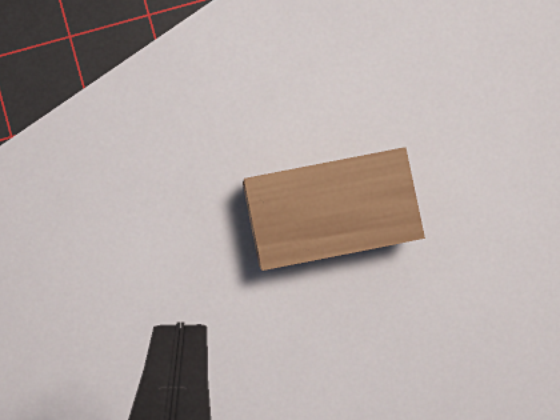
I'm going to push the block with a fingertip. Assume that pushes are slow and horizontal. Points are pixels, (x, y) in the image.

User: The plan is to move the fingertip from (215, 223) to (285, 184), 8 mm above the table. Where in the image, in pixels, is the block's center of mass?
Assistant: (329, 209)

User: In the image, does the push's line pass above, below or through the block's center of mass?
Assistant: Above it

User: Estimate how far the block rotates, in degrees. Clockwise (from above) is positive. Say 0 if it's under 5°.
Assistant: 12
